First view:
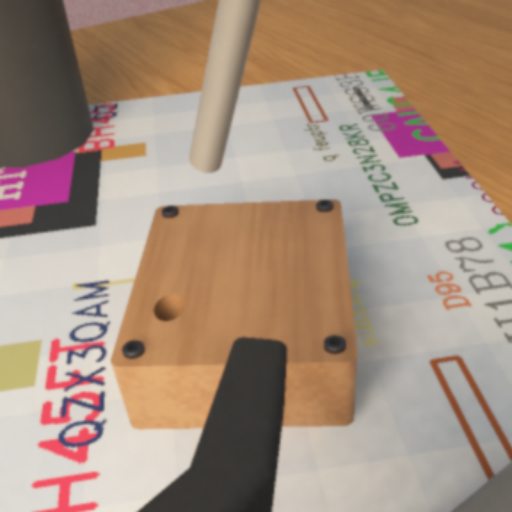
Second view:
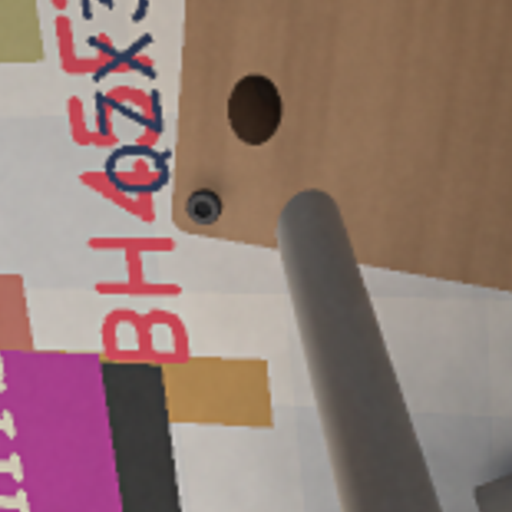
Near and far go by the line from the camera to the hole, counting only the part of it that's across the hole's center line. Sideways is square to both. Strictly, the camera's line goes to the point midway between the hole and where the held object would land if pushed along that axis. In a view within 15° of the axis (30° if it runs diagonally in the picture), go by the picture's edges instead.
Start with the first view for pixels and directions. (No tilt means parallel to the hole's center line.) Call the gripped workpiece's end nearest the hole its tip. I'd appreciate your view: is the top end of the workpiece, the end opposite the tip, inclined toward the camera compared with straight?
Yes

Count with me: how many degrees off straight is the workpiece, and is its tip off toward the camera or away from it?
9 degrees, away from the camera.

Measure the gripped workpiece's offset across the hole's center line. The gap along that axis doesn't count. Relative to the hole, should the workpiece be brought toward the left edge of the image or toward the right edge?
It should be brought toward the left edge.

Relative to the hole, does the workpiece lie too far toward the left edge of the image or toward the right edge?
It lies too far toward the right edge.

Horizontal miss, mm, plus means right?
15.1 mm

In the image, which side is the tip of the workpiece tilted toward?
Left

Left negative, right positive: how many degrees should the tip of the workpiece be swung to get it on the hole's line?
17°

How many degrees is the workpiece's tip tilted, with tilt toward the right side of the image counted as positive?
-17°
